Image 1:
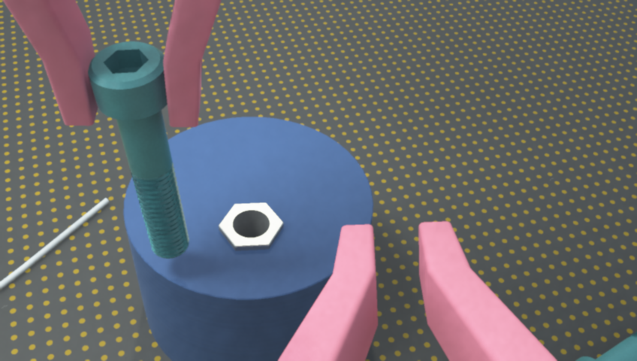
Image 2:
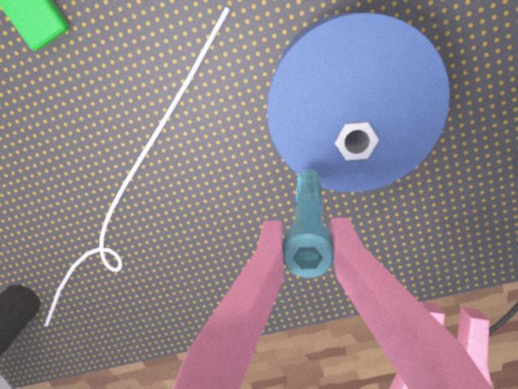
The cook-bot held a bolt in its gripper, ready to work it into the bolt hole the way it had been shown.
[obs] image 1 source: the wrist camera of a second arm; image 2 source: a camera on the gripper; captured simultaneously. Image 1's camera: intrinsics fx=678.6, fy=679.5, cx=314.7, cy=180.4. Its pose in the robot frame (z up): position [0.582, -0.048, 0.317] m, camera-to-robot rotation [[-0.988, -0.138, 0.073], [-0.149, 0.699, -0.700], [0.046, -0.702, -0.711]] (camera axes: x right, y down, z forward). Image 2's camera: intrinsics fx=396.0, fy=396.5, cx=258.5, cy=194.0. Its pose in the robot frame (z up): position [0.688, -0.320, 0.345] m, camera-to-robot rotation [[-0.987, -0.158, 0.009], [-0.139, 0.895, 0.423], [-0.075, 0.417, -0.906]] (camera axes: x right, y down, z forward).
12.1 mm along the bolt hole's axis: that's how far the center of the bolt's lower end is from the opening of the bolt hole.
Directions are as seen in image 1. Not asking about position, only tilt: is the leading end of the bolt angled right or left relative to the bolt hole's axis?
right
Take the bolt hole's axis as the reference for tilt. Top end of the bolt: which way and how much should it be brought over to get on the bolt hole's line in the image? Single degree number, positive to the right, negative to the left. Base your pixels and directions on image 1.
3°
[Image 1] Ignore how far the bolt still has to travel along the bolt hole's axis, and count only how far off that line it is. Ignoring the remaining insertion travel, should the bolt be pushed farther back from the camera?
Yes.
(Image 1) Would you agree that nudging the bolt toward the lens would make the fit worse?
Yes
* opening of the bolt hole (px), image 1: (251, 223)
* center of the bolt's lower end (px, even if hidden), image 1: (170, 244)
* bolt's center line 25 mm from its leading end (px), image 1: (161, 204)
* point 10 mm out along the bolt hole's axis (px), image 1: (250, 208)
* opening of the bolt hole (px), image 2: (356, 141)
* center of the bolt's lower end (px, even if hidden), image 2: (309, 179)
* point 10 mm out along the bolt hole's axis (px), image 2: (359, 146)
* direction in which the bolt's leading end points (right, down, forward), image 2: [0.12, -0.43, 0.90]
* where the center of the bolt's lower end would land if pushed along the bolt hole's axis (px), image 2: (308, 173)
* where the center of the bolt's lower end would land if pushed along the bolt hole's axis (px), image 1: (173, 262)
